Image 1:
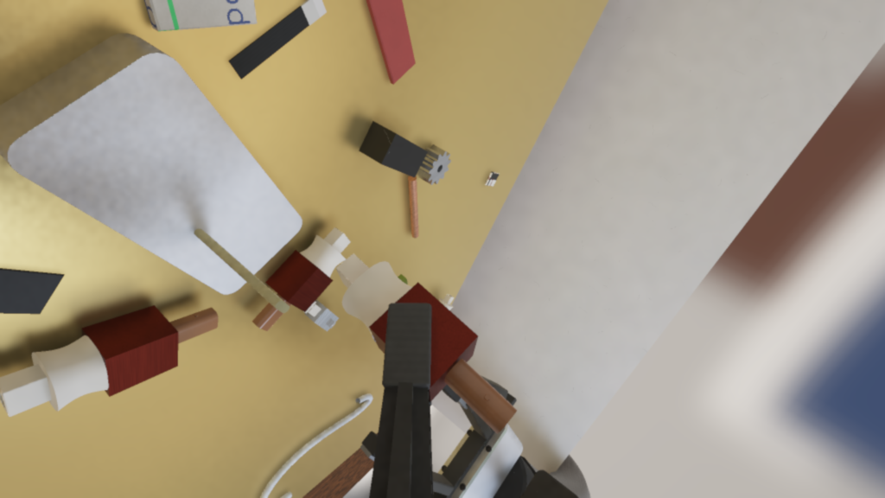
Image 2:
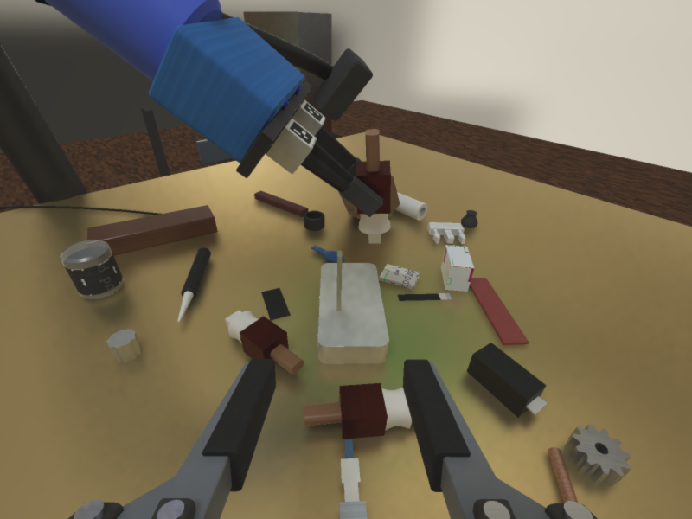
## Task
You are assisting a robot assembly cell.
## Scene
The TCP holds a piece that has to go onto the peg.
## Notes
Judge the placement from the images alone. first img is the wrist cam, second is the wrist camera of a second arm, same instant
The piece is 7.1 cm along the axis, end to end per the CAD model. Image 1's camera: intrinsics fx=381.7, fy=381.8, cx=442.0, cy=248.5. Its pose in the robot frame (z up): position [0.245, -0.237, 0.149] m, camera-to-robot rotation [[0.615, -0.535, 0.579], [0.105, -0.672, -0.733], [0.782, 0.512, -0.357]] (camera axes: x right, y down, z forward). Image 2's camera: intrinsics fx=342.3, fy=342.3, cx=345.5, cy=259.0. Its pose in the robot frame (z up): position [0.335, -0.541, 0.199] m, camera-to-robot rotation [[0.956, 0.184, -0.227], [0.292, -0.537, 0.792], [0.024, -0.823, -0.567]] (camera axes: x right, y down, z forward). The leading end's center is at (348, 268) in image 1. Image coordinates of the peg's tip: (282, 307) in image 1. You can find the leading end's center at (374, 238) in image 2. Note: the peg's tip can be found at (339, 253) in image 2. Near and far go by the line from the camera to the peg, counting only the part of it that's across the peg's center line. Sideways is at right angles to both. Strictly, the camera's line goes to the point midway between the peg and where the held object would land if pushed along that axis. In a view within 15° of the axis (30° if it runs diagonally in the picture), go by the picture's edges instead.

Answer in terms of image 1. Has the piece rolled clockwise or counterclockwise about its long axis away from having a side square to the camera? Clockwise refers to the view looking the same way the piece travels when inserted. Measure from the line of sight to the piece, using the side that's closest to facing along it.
clockwise
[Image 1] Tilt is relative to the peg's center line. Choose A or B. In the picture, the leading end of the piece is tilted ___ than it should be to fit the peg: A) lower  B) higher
B
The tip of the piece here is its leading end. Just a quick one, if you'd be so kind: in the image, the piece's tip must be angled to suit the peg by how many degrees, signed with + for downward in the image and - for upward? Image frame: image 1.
+6°
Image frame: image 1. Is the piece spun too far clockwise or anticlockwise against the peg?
clockwise
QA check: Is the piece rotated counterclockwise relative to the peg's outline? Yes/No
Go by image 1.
No
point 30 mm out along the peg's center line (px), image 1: (341, 360)
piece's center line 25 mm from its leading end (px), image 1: (396, 315)
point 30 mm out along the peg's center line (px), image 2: (340, 214)
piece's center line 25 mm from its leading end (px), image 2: (374, 205)
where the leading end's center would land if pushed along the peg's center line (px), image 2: (373, 251)
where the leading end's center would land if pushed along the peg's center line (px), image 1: (327, 253)
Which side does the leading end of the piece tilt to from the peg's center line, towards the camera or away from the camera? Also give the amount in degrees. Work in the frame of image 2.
3° away
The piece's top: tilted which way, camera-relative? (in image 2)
Toward the camera.
